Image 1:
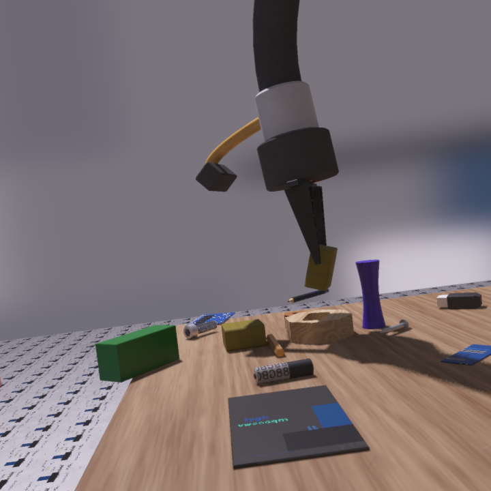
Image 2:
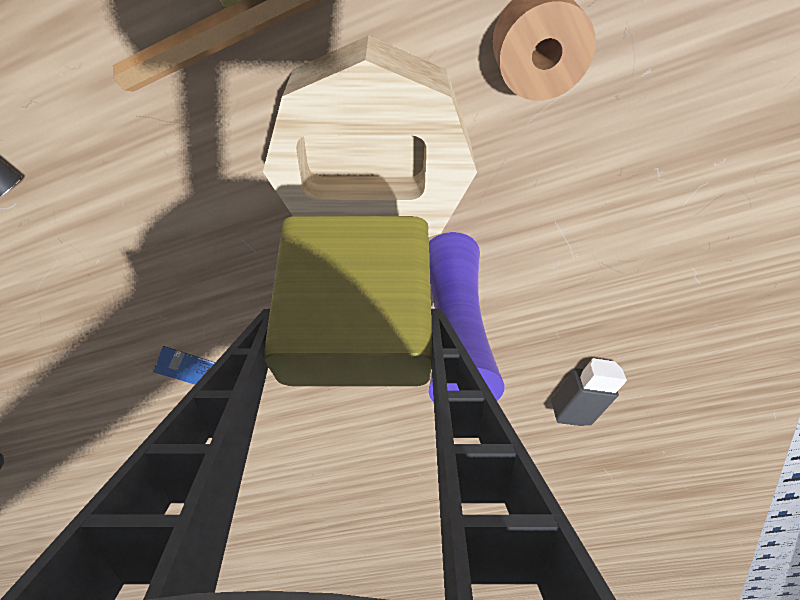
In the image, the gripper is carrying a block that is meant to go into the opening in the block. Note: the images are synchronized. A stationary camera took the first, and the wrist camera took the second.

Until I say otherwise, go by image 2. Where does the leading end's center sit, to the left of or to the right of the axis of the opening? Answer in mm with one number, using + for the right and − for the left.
1
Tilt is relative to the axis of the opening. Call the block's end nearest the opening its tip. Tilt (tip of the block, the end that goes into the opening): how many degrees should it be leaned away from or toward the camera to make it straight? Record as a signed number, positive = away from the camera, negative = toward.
16°
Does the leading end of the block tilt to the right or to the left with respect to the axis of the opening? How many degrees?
left, 2 degrees
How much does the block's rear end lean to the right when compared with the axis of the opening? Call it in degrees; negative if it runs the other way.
2
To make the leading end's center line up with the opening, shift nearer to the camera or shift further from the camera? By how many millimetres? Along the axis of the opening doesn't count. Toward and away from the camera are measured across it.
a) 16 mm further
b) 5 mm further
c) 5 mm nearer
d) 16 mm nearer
c
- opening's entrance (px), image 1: [316, 316]
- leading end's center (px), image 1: [317, 286]
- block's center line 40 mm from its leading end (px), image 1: [324, 251]
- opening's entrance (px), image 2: [362, 169]
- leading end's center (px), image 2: [357, 239]
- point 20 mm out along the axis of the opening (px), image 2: [359, 200]
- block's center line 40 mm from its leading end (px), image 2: [351, 356]
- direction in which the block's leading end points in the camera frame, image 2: [0.00, -0.88, 0.48]
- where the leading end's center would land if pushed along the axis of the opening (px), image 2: [363, 181]
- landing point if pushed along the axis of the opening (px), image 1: [320, 316]
